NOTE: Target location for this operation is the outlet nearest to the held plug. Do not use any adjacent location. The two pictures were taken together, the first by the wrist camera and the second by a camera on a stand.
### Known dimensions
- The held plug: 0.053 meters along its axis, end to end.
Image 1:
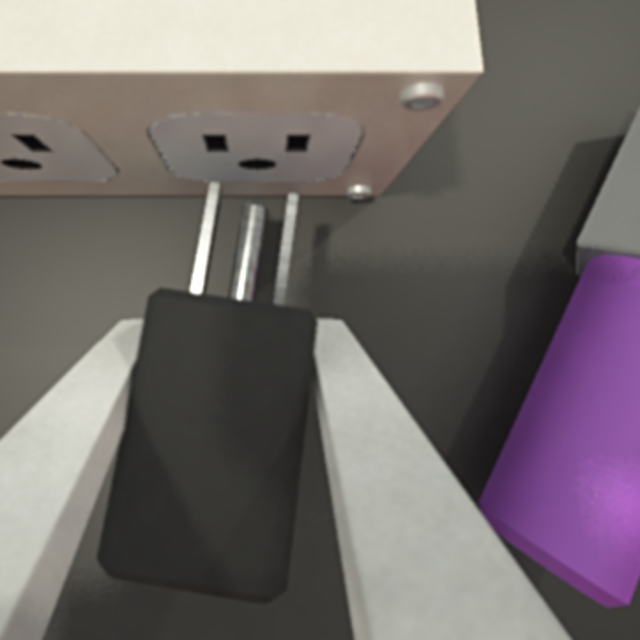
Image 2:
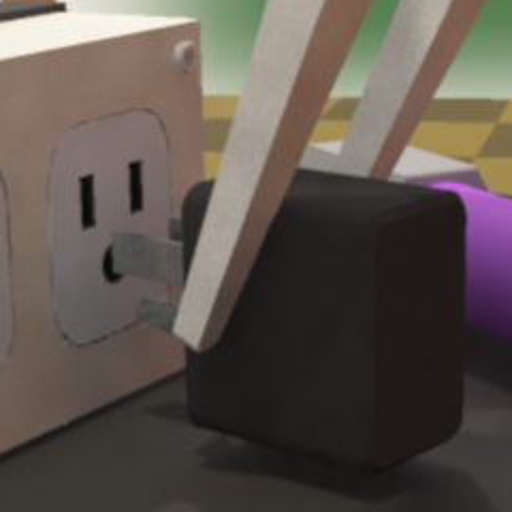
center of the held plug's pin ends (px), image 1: (255,198)
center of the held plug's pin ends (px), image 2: (143,274)
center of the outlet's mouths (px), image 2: (113,226)
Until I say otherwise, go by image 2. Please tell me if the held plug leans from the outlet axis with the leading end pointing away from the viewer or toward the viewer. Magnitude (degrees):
away, 8 degrees
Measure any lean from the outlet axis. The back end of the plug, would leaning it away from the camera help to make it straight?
Yes
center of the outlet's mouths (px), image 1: (257,153)
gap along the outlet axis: 6 mm
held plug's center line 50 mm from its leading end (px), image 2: (404,330)
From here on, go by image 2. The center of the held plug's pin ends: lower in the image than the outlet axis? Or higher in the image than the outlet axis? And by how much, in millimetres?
lower, 7 mm
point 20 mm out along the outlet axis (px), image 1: (256,276)
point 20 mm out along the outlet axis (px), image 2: (220,239)
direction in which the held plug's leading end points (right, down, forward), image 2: [-0.75, -0.17, 0.63]
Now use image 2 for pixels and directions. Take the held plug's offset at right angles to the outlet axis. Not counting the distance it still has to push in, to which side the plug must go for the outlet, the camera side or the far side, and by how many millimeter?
To the camera side, 2 mm.
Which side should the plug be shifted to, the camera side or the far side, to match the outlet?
The camera side, 2 mm.
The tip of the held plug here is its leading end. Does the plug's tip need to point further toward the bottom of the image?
Yes
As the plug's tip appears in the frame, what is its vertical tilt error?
Tip tilted up
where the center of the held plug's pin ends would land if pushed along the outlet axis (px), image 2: (114,270)
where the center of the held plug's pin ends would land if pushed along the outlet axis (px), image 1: (255,166)
